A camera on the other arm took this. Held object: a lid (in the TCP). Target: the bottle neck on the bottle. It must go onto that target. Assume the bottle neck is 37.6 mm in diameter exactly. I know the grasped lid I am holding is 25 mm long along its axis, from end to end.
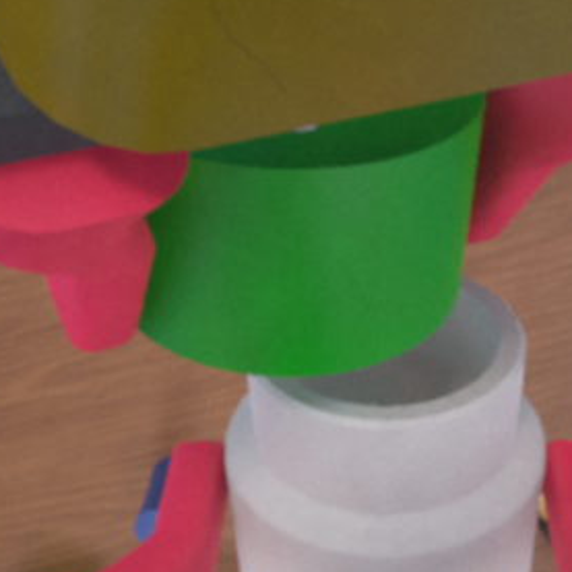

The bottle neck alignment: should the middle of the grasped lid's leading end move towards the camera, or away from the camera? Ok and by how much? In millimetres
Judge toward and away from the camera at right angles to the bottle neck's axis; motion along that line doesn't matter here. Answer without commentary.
2.8 mm away

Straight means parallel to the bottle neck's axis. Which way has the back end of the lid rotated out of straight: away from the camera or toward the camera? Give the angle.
Toward the camera, 2°

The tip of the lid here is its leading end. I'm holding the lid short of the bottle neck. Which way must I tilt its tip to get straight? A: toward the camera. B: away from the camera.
A

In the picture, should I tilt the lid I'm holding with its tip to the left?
No

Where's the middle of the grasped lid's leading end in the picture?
(288, 269)

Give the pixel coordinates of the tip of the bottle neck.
(385, 332)

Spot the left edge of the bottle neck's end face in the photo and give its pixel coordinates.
(250, 336)

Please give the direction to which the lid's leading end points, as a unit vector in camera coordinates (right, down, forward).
[-0.05, 0.77, 0.64]

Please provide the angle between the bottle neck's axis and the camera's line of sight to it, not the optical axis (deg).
54

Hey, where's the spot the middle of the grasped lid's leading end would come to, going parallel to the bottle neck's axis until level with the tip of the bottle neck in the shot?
(294, 348)
